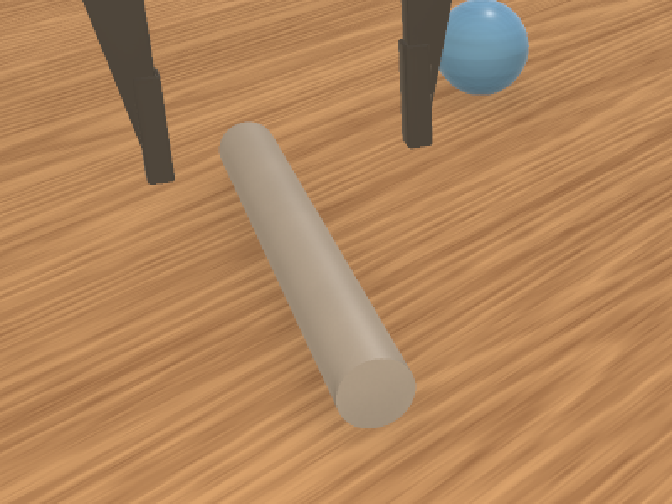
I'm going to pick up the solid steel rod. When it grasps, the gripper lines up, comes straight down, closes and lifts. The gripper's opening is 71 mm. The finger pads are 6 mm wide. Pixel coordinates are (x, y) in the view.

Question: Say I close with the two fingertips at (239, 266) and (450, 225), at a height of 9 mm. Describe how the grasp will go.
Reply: It's held firmly, and lifts cleanly.
